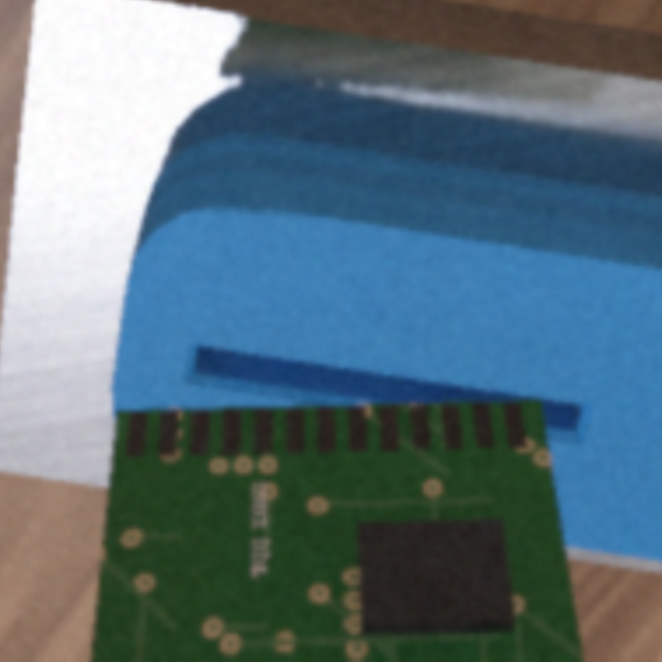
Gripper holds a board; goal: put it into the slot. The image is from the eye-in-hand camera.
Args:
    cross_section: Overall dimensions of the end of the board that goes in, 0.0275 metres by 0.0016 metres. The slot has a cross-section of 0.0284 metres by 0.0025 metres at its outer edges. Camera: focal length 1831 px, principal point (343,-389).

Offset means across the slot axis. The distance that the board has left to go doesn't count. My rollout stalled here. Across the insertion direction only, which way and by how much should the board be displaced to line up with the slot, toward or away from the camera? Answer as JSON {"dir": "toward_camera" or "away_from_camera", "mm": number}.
{"dir": "away_from_camera", "mm": 9}
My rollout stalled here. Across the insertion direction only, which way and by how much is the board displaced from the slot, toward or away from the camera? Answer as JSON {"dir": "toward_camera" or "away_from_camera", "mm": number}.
{"dir": "toward_camera", "mm": 9}
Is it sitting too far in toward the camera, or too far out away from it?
Too far in toward the camera
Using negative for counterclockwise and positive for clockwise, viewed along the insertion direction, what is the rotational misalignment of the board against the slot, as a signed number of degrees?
-8°
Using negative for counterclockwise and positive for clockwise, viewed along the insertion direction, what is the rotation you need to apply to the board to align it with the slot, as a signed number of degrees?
+8°
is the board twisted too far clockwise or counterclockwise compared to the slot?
counterclockwise
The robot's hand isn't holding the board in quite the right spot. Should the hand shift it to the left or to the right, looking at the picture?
It should shift it to the right.
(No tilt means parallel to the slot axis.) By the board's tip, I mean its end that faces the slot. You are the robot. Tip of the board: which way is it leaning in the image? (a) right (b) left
b
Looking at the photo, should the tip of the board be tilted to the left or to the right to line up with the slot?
To the right.
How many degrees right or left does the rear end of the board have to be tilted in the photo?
5° left.
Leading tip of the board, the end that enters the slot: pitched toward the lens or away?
Toward the lens
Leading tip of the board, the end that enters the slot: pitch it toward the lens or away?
Away
